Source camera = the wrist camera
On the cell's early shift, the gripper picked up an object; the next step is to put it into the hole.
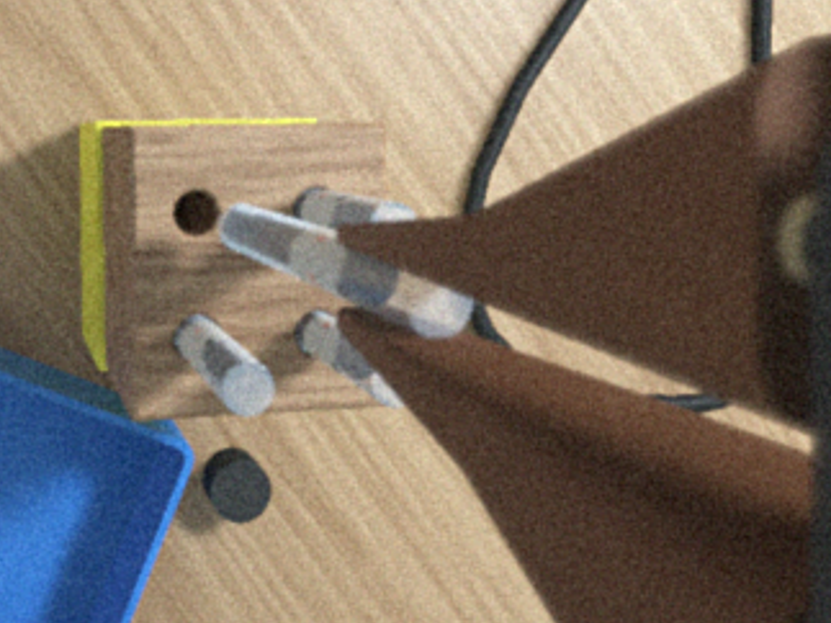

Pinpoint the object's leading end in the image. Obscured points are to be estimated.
[239, 226]
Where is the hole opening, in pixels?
[195, 213]
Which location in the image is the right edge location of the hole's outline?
[218, 213]
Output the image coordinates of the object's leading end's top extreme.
[239, 205]
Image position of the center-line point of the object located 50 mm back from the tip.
[340, 264]
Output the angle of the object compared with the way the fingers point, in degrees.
2°
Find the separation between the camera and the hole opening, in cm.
22.5 cm
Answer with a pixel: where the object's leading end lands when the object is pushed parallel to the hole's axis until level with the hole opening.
[222, 220]
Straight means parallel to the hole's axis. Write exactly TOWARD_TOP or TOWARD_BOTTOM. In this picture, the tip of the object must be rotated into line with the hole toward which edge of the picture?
TOWARD_BOTTOM
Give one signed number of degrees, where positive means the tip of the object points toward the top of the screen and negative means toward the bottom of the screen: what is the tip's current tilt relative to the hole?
2
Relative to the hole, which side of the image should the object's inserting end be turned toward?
Right
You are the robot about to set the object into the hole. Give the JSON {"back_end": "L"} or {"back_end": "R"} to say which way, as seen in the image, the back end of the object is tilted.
{"back_end": "R"}
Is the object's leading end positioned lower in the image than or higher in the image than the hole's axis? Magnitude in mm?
lower, 1.5 mm
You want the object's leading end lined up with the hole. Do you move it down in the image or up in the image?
up
